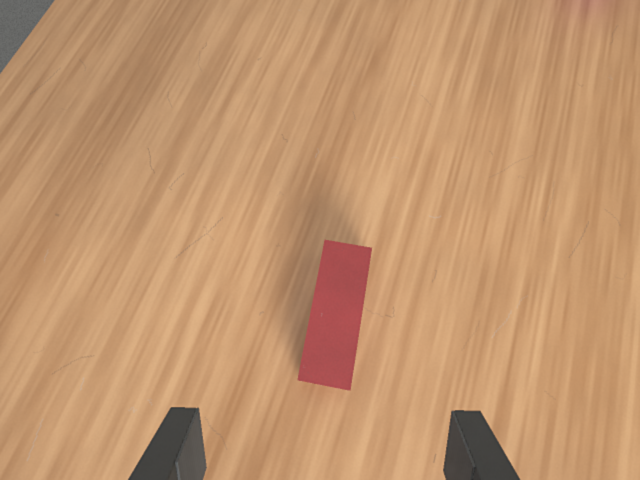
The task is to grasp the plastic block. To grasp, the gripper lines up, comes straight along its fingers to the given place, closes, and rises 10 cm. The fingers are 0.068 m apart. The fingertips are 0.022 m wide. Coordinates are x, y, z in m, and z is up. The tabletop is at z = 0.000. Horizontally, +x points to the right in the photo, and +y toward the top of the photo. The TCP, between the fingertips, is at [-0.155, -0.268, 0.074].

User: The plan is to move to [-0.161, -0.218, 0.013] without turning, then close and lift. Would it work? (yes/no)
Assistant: yes
